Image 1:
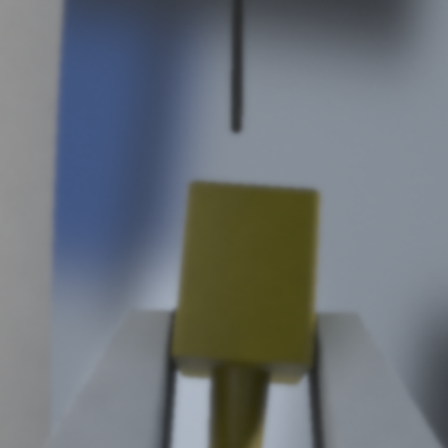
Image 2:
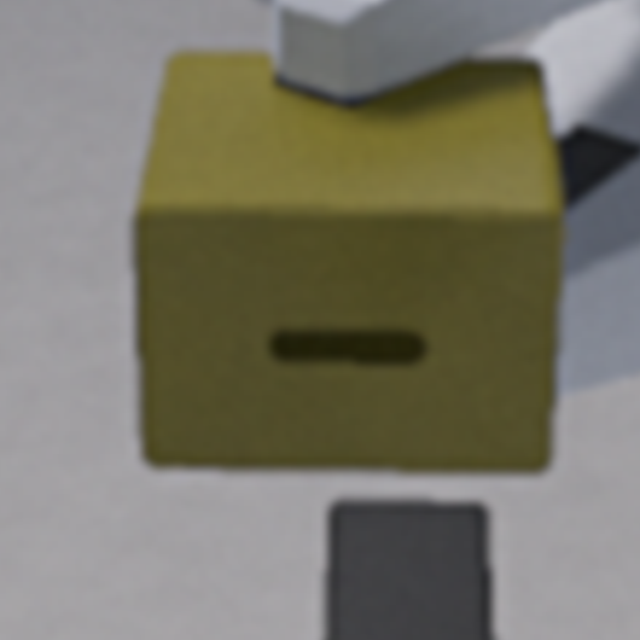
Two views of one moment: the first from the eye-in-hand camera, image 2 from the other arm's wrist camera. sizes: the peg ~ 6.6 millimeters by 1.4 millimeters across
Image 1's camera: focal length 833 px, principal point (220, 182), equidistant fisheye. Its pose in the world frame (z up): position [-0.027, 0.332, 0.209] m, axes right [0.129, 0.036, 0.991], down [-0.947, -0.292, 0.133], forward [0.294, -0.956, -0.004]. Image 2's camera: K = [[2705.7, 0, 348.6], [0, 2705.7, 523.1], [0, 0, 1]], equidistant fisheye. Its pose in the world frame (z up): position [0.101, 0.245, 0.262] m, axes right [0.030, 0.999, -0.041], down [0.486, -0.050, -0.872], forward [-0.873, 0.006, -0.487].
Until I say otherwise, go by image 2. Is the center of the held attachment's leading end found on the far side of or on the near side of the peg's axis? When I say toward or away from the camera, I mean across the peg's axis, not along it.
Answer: Near side
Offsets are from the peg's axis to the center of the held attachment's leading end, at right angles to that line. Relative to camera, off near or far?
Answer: Near
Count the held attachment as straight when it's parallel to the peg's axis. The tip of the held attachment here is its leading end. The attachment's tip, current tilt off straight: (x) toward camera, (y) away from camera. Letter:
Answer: x
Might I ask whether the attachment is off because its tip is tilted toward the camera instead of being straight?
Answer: Yes
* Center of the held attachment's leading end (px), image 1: (252, 212)
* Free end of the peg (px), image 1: (236, 123)
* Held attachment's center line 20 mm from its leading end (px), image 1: (238, 397)
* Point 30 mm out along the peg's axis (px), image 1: (232, 402)
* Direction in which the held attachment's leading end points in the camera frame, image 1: [0.08, -0.94, 0.34]
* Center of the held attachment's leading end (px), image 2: (347, 346)
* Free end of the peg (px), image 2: (408, 507)
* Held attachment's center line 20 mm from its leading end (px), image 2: (354, 155)
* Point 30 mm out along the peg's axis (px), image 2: (407, 160)
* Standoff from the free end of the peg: 9 mm
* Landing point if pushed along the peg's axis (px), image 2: (343, 469)
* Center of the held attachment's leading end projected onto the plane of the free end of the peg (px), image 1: (252, 133)
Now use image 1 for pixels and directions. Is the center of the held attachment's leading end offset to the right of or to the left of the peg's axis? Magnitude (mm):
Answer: Right, 2 mm
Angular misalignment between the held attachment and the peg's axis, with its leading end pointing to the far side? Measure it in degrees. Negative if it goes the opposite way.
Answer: 0
